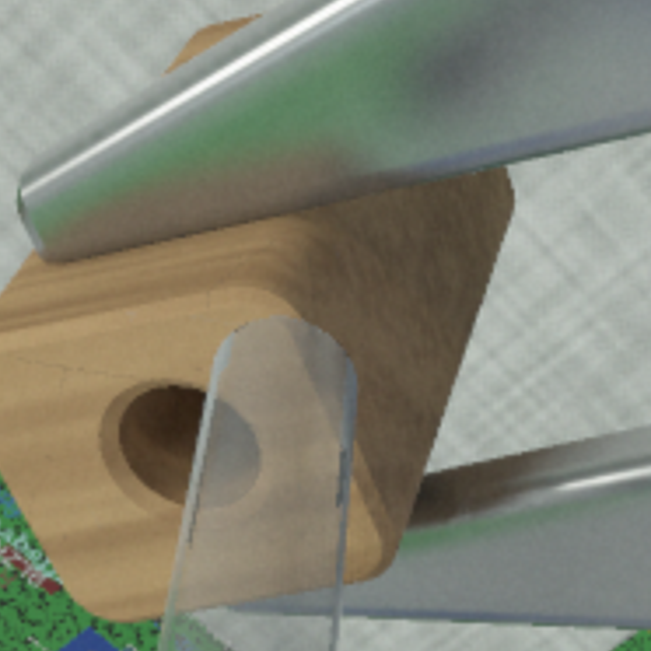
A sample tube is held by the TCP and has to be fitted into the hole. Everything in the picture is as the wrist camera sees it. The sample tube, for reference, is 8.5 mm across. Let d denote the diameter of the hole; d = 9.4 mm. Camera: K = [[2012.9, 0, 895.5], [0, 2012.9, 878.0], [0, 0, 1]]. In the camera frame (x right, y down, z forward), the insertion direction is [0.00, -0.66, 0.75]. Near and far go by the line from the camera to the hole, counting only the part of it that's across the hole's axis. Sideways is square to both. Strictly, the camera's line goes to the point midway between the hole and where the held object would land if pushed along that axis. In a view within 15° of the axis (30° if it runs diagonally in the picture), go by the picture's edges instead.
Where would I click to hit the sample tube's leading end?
(286, 375)
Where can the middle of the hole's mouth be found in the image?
(186, 456)
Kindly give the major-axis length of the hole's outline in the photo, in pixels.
150 px
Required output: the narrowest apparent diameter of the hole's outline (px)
114 px
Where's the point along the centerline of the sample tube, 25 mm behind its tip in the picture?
(255, 604)
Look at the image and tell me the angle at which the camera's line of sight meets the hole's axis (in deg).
34.9 degrees
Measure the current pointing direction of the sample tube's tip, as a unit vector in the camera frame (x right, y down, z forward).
[-0.16, -0.65, 0.74]
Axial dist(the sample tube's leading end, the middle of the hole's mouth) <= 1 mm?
no
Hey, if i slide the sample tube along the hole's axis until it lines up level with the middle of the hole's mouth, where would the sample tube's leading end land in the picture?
(319, 306)
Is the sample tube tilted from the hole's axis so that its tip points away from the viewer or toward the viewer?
away
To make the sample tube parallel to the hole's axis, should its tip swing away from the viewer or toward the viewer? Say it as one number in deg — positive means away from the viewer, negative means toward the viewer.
-5.3
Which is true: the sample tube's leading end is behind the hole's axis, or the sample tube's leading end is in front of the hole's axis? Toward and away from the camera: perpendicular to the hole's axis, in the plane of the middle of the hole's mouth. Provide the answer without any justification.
in front
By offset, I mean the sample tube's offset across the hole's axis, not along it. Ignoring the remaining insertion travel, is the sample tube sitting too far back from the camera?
No.
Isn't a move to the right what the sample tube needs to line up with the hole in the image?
No
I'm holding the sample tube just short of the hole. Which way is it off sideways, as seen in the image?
Right.
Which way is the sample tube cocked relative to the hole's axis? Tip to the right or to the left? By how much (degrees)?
left, 7.6 degrees
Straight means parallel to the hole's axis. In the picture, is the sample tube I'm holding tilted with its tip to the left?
Yes
